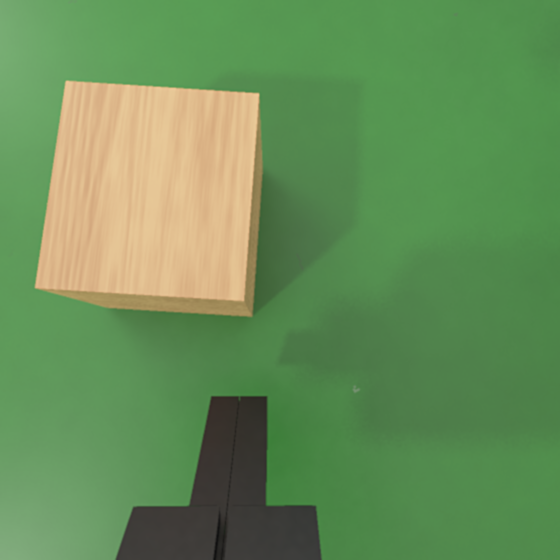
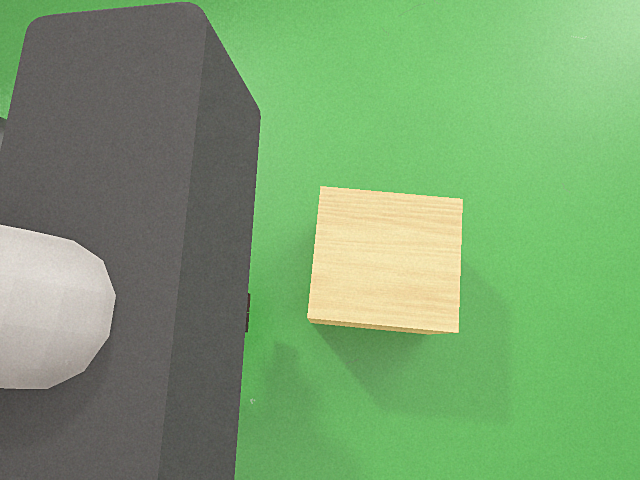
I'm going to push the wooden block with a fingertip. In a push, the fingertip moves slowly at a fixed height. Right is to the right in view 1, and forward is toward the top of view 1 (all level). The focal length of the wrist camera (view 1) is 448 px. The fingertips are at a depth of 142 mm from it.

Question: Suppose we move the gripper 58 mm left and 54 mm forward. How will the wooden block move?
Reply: It slides, and turns clockwise by about 30° (seen from above).
